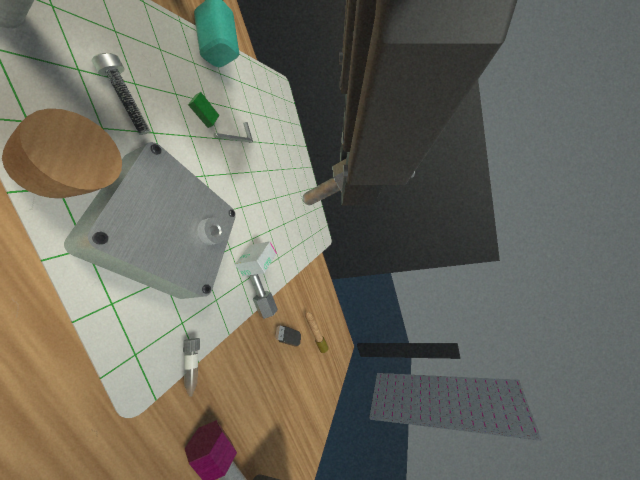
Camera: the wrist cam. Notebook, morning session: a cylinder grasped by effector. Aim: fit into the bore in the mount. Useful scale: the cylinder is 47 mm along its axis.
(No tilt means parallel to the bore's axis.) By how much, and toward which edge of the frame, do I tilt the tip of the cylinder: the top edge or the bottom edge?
12° toward the top edge
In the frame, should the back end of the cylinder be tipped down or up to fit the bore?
down
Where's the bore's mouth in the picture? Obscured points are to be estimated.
(215, 230)
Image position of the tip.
(303, 201)
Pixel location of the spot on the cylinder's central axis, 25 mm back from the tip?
(338, 182)
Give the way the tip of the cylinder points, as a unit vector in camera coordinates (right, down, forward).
[-0.83, 0.36, 0.43]
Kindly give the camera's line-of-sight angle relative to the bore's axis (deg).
44 deg
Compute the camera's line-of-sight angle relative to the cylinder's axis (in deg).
65 deg
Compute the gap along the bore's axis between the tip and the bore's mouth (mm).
76 mm
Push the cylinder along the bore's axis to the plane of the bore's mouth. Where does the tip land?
(214, 224)
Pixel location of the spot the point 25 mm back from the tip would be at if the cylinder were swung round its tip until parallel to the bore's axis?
(341, 191)
